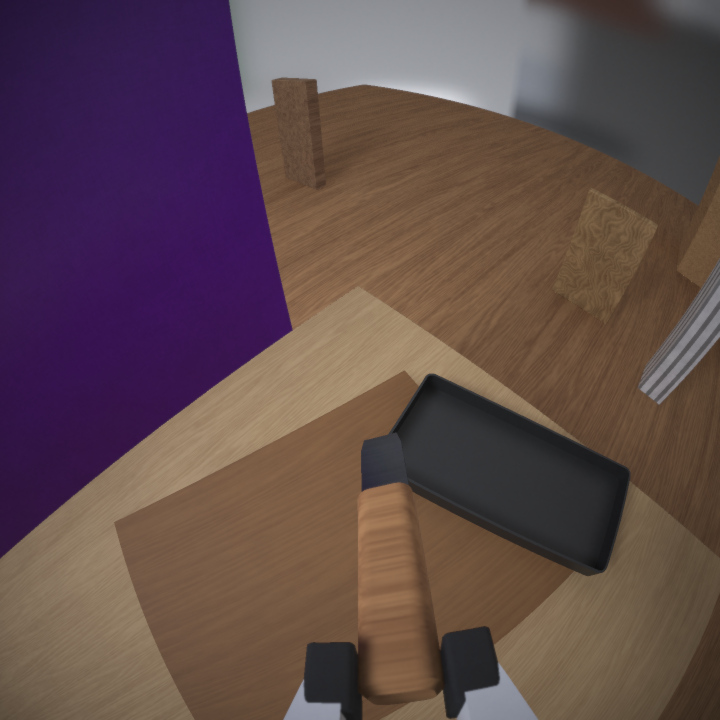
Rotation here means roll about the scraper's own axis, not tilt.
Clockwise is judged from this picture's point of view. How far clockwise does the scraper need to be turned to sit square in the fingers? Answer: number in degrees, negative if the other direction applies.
10
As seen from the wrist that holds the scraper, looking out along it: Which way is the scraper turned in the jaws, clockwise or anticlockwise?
Anticlockwise
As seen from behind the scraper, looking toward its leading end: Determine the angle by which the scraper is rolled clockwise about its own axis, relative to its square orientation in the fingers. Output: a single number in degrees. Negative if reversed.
-10
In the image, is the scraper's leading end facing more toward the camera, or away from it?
Away
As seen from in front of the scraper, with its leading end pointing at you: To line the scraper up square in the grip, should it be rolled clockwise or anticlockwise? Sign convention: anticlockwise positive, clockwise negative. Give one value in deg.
10
